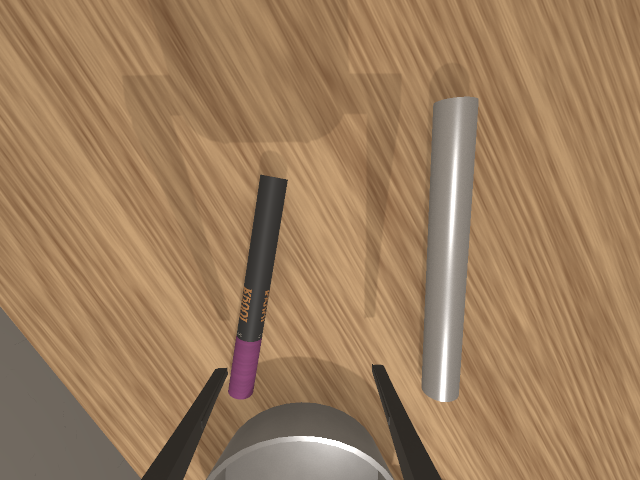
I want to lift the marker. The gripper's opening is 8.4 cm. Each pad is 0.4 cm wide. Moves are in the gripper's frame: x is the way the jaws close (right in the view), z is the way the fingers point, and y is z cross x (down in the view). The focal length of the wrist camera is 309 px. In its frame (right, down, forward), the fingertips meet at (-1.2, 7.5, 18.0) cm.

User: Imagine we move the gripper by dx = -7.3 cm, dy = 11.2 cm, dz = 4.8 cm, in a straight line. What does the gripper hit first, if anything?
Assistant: The pan

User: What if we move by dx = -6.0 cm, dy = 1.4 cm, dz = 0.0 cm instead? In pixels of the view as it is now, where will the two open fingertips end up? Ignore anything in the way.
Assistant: (127, 394) and (270, 390)

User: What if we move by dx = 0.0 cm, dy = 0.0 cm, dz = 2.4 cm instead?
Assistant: (237, 349) and (365, 346)

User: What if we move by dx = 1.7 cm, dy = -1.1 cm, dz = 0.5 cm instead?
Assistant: (258, 348) and (399, 345)

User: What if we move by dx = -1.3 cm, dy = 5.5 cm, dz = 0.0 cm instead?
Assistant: (212, 453) and (349, 449)

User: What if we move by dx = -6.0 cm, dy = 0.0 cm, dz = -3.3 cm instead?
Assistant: (81, 415) and (259, 411)
